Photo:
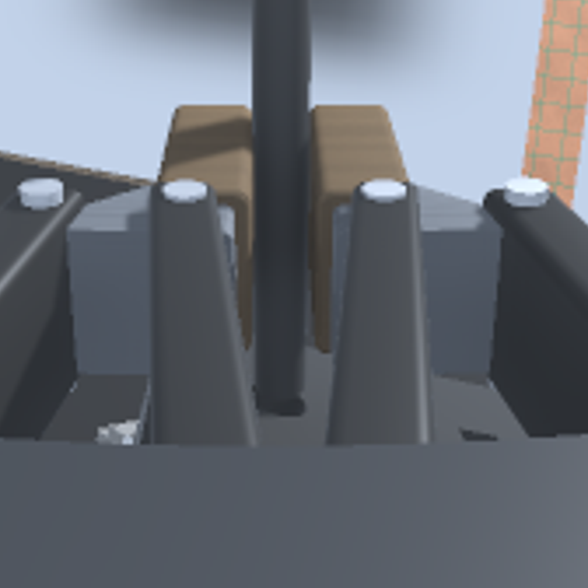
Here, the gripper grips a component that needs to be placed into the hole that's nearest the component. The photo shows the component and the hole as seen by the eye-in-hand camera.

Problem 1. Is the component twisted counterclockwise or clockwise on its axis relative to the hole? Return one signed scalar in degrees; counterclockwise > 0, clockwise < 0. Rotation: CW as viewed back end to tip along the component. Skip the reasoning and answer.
0
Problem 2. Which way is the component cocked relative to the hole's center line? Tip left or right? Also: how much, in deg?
right, 13°
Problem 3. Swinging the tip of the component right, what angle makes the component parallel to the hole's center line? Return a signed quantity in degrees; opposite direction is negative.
-13
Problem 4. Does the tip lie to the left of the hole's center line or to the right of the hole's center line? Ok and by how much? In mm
0 mm
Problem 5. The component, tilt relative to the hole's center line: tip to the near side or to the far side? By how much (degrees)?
far side, 15°
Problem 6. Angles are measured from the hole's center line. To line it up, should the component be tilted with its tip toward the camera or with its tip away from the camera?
Tilt it 15° with its tip toward the camera.
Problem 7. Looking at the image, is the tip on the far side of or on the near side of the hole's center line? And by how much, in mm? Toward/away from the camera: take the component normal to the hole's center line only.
near side, 1 mm
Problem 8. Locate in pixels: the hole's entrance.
(276, 400)
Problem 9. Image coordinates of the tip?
(280, 380)
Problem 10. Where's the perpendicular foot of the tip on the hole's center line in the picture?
(282, 379)
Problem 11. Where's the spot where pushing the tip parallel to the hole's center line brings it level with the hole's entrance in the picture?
(273, 401)
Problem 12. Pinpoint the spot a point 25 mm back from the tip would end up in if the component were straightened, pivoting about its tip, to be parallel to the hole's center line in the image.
(329, 209)
